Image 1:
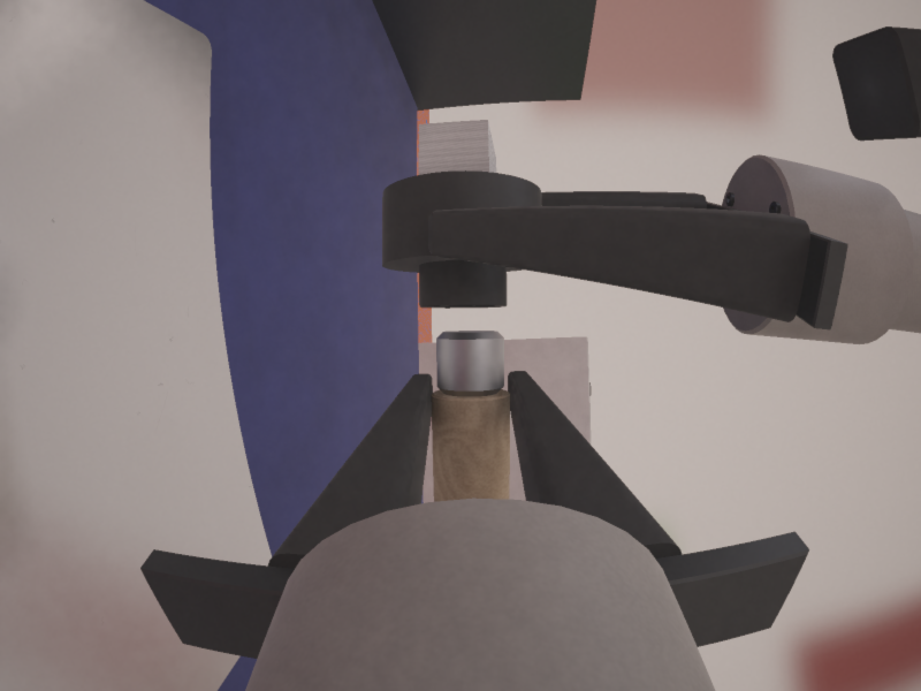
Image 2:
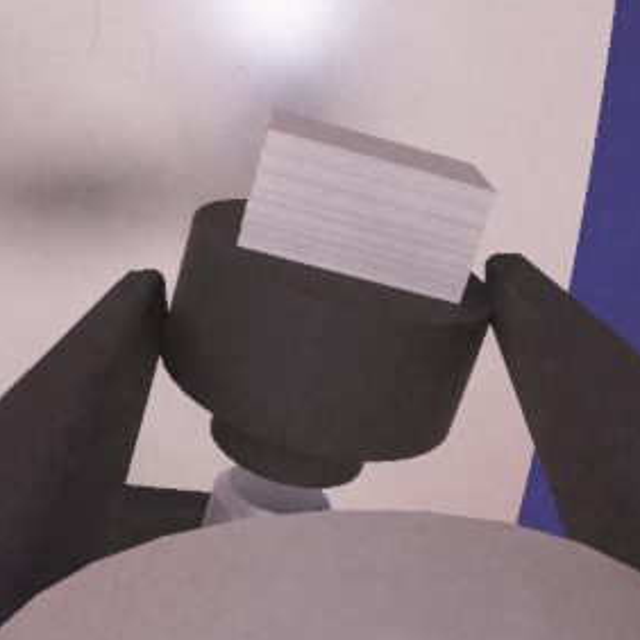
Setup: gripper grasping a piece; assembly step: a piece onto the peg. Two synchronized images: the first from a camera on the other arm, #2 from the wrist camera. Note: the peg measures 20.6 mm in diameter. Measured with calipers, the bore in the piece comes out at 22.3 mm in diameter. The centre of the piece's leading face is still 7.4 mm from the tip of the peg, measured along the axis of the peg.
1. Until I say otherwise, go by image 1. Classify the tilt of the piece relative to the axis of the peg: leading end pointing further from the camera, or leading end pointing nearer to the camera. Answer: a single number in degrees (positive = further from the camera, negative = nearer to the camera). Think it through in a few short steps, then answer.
If it were straight, the piece would be seen about 91° from end-on
It's seen about 92° from end-on
Its tail end leans 92 - 91 = 1° further from the camera, so its leading end points nearer to the camera
=> -1
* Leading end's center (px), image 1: (463, 307)
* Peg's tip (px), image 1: (470, 331)
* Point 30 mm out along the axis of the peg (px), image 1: (468, 233)
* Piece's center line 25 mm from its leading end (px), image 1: (462, 225)
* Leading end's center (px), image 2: (286, 445)
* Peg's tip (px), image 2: (276, 487)
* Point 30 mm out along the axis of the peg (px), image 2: (324, 330)
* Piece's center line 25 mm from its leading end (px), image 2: (328, 312)
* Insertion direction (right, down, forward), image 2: [-0.26, 0.94, 0.22]
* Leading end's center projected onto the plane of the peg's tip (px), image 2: (275, 481)
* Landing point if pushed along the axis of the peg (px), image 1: (463, 331)

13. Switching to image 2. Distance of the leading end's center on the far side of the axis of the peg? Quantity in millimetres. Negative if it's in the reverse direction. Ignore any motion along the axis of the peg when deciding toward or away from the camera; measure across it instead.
1.9

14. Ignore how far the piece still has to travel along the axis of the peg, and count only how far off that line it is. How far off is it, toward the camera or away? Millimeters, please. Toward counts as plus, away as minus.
-1.9 mm
